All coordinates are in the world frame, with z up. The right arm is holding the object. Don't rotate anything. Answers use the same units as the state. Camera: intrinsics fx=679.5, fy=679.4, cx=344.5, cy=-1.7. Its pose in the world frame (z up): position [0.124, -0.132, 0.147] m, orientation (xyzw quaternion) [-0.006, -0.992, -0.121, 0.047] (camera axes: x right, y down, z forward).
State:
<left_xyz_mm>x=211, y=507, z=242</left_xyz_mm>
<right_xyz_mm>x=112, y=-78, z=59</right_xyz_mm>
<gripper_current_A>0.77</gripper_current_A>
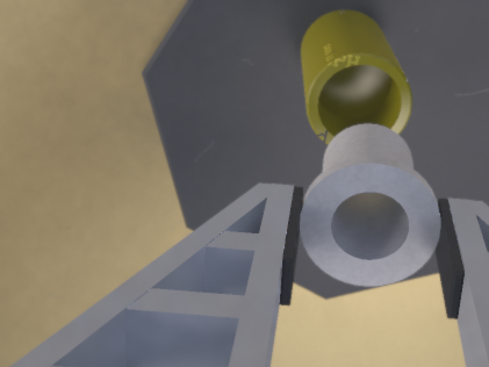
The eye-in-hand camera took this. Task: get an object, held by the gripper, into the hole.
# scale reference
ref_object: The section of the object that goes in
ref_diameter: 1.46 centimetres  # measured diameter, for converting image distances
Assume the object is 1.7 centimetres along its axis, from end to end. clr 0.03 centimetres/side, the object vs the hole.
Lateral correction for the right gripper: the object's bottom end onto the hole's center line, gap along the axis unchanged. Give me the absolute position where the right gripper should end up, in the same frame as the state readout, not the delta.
x=112, y=-83, z=59
